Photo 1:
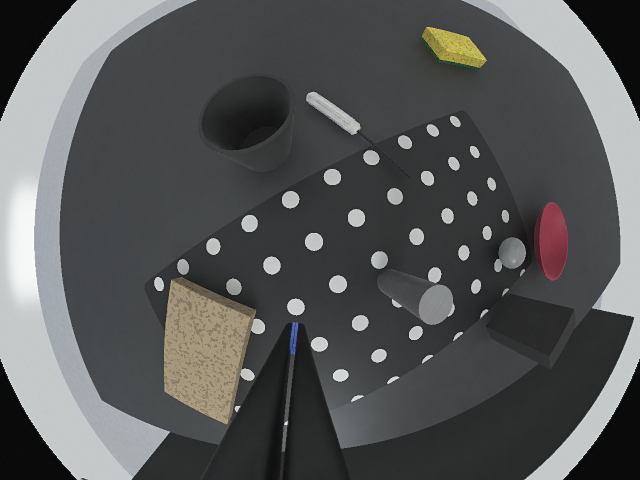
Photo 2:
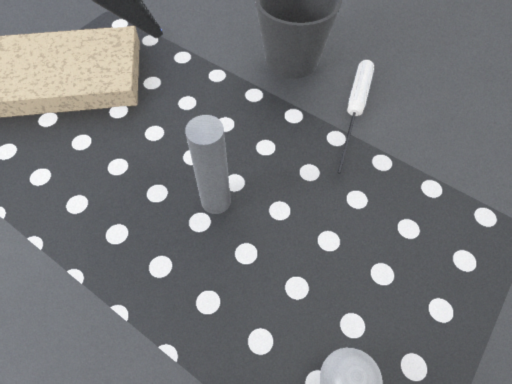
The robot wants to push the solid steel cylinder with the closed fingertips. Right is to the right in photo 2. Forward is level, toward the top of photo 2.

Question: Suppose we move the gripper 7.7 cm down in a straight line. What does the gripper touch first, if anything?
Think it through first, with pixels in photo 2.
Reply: Path of the gripper's tip: [158, 33] to [176, 106]
Height above the table: 11.5 cm to 3.8 cm
Nothing is in the way.
Answer: Nothing
